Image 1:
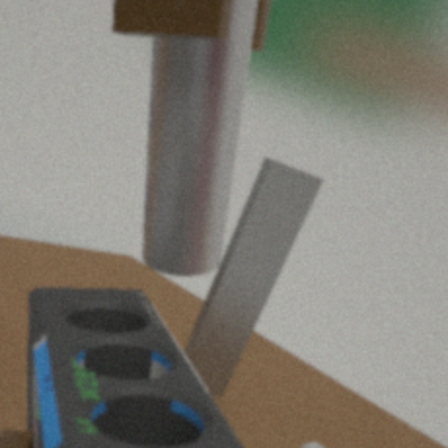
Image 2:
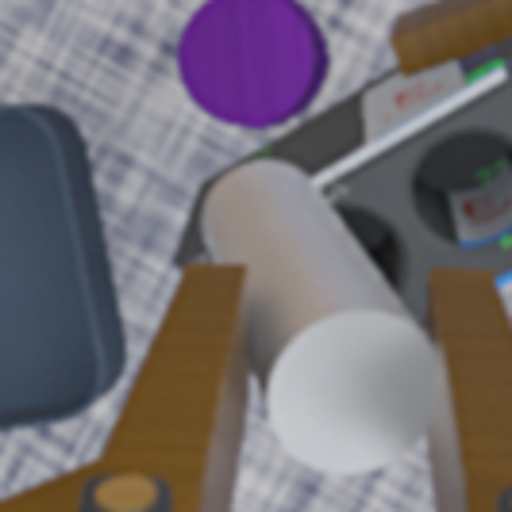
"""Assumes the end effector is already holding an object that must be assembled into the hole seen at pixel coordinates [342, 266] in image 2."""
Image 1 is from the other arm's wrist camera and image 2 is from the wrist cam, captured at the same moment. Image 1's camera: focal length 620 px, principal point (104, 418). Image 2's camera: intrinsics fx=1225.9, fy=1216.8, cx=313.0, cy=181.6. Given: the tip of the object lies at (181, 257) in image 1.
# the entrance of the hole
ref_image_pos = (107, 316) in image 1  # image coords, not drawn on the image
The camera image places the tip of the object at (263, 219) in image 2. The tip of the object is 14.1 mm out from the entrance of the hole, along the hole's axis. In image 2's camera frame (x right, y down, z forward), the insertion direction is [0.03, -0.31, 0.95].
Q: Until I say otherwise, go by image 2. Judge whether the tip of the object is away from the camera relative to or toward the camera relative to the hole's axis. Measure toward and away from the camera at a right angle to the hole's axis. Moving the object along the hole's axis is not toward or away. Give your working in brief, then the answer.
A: Image 2: leading end at (263, 219), hole at (342, 266)
Image 1: leading end at (181, 257), hole at (107, 316)
Let g be the gap along the axis, d the offset away from image 2's camera, and s the offset to the right in image 2
s ≈ -13.5 mm
In image 2 it looks -7.1 mm out along the axis: 0.38 g + 0.92 d + 0.08 s = -7.1
In image 1 it looks 15.4 mm out along the axis: 0.94 g + 0.15 d - 0.29 s = 15.4
Solving: g = 14.2 mm, d = -12.4 mm
So: Toward

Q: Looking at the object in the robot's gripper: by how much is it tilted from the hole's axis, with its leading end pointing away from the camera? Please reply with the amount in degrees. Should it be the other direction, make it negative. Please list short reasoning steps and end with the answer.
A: Leading end at (263, 219)
50 mm back along its center line: (332, 348)
If it were straight, that would be at (235, 365)
The difference has a component of 20.7 px toward the camera
At about 7.7 px/mm, that's 20.7 / 7.7 = 2.7 mm
Its rear end leans asin(2.7 / 50) = 3° that way, so its leading end points away from the camera
So: +3

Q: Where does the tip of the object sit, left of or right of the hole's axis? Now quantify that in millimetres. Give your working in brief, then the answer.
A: Leading end at (263, 219), hole at (342, 266)
Gap along the axis ≈ 14.1 mm
Pushed straight in, it lands at (269, 191)
Its miss has a component of 80.2 px left
Scale that way ≈ 5.96 px/mm
Offset = 80.2 / 5.96 = 13.5 mm
So: 13.5 mm left
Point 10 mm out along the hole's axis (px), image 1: (110, 275)
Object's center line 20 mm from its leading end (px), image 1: (189, 174)
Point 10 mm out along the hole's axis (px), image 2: (342, 289)
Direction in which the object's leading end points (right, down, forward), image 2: [-0.20, -0.27, 0.94]
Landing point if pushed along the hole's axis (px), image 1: (174, 312)
